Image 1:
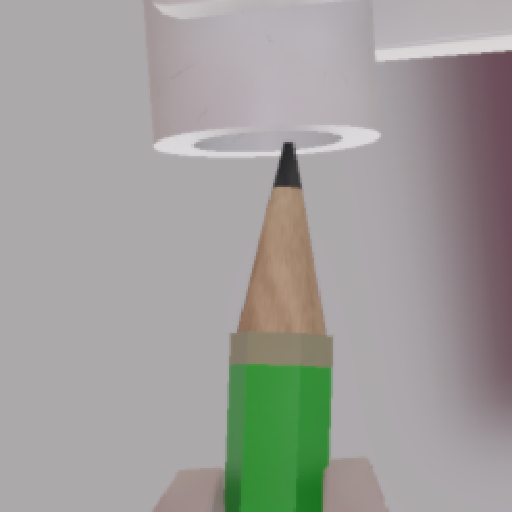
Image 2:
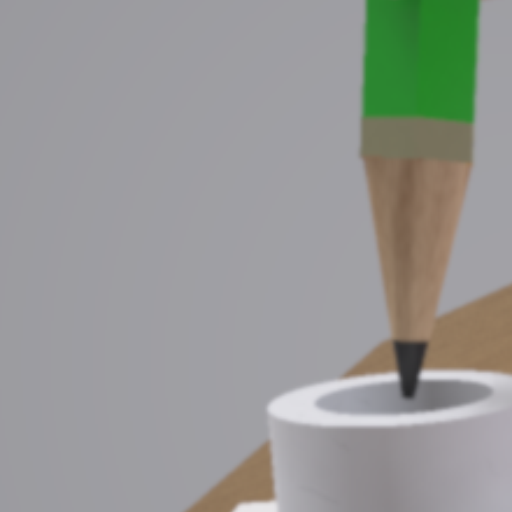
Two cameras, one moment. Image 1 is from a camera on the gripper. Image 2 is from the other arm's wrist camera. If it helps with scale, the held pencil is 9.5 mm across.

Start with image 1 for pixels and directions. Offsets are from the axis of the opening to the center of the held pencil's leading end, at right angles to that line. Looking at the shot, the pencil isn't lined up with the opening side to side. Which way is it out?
Right

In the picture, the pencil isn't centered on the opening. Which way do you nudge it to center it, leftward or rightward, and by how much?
Leftward, 1.9 mm

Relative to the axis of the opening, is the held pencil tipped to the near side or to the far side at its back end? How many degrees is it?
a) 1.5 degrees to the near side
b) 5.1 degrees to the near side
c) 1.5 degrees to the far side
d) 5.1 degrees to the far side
b

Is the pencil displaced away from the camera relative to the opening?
No

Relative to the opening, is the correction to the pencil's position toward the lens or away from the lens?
Away from the lens

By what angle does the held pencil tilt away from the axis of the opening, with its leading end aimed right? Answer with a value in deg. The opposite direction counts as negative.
+6.0

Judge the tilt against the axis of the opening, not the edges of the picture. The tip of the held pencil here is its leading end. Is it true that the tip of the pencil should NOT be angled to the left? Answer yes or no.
no
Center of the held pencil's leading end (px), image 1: [288, 142]
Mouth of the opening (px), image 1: [268, 142]
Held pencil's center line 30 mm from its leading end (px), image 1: [276, 470]
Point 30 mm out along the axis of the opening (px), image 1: [290, 464]
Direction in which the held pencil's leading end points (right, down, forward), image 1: [0.03, -1.00, 0.05]
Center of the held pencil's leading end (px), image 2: [408, 398]
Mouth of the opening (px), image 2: [404, 396]
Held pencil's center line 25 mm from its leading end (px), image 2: [421, 64]
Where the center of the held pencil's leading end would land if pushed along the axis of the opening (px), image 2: [408, 400]
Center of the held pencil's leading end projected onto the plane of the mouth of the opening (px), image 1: [288, 140]
